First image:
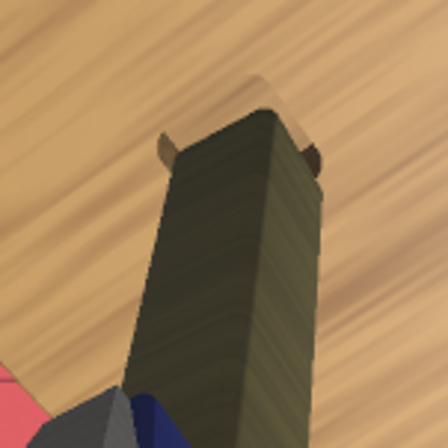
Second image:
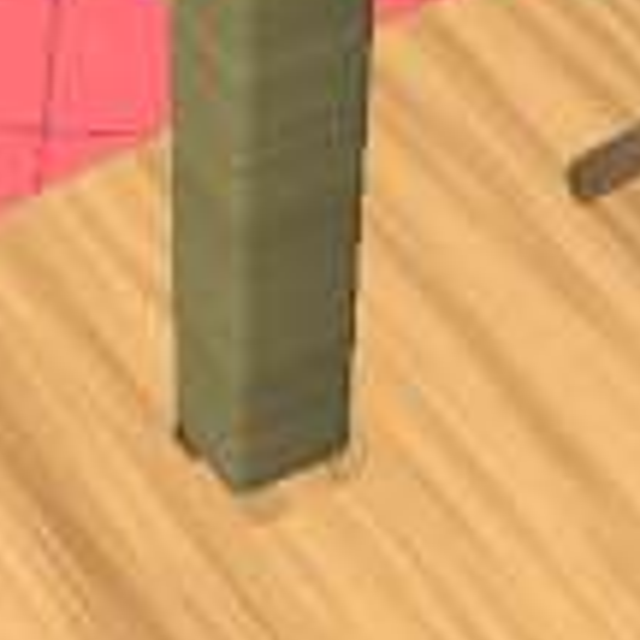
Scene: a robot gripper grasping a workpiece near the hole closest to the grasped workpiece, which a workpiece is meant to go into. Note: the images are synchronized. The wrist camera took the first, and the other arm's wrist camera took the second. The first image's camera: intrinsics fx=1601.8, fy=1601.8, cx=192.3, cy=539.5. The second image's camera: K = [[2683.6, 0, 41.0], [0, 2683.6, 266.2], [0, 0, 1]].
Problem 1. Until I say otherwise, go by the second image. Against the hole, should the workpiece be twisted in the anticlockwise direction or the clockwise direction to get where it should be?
anticlockwise
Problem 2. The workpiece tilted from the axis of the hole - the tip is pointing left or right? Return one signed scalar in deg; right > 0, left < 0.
3
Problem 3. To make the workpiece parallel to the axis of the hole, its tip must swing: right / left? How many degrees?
3° left
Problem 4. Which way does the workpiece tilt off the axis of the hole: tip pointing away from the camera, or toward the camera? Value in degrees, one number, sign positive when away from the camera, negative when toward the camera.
-6
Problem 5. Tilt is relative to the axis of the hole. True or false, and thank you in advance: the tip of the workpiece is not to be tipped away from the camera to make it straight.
False
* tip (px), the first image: (248, 179)
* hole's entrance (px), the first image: (239, 155)
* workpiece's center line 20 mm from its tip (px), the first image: (232, 292)
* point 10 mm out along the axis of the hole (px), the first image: (244, 202)
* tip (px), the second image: (260, 427)
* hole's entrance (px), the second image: (270, 444)
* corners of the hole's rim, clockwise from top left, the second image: (163, 424), (289, 357), (377, 465), (249, 535)
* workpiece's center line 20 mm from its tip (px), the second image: (264, 239)
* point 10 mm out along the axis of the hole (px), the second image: (277, 367)
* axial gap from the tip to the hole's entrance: 3 mm
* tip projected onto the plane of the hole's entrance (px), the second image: (258, 451)
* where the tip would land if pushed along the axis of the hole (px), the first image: (246, 165)
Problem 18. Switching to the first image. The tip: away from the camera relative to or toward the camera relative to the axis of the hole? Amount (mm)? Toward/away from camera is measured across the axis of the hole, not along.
1 mm away
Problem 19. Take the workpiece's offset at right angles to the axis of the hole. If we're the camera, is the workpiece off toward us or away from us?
away from us
